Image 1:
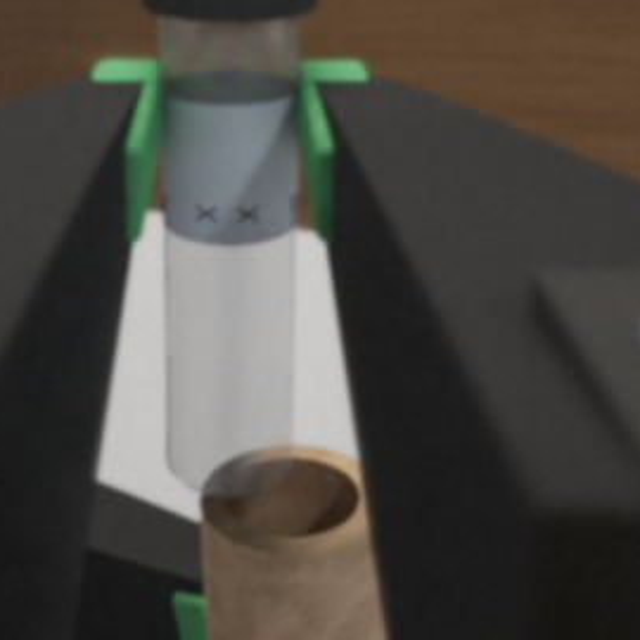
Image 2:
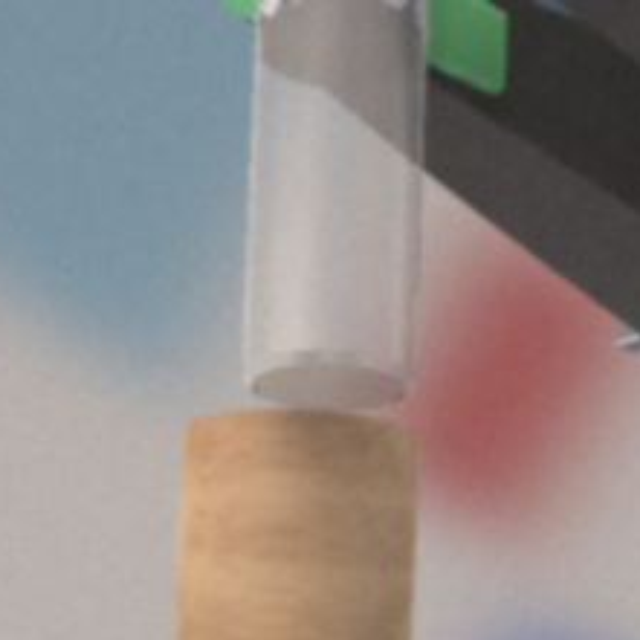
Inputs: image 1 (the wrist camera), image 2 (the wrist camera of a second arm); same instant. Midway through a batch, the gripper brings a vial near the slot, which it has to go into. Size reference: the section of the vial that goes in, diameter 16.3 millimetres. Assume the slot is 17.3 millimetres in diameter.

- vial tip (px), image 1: (229, 463)
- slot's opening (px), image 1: (292, 495)
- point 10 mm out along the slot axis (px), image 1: (289, 424)
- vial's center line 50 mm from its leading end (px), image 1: (229, 91)
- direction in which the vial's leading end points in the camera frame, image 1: [0.00, 0.97, 0.25]
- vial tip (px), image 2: (328, 388)
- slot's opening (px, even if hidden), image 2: (301, 437)
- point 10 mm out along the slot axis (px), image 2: (306, 338)
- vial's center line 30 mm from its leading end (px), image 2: (339, 82)
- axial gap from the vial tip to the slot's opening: 2.9 mm
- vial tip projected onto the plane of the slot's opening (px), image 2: (327, 419)
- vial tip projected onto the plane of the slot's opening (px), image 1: (230, 483)
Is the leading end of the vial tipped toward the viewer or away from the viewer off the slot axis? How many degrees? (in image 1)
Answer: away, 1°
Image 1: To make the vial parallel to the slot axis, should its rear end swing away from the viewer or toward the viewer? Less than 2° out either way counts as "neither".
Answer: neither
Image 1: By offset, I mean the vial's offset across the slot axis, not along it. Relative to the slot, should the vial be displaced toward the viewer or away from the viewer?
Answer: Toward the viewer
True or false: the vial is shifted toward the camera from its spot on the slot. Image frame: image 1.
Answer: False
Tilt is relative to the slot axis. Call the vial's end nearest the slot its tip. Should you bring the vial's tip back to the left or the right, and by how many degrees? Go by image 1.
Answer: The right, 3°
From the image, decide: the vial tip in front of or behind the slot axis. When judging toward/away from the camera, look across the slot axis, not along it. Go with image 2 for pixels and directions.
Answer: in front
